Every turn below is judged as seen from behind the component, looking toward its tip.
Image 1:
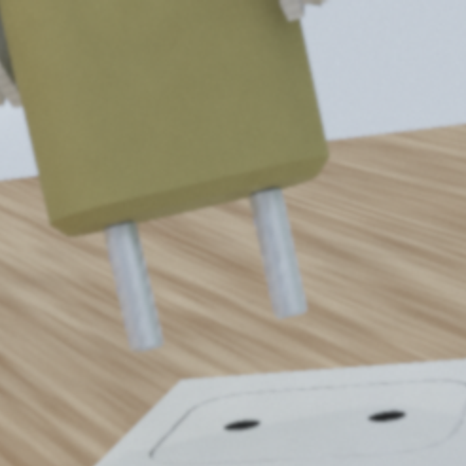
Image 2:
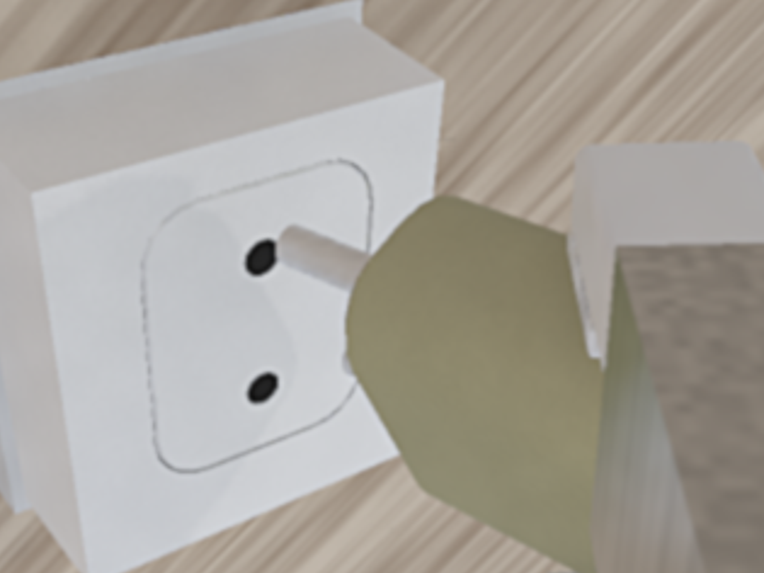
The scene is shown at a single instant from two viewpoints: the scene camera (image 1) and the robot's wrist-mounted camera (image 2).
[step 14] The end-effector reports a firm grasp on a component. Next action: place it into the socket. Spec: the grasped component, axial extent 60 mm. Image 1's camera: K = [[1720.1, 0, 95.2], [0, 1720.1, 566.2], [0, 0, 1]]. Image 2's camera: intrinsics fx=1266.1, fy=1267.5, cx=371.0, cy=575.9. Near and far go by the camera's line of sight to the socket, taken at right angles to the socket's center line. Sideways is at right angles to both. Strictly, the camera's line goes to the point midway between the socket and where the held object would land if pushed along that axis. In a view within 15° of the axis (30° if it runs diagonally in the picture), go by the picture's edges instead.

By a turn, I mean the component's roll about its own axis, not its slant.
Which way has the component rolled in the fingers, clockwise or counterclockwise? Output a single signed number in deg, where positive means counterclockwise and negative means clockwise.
27
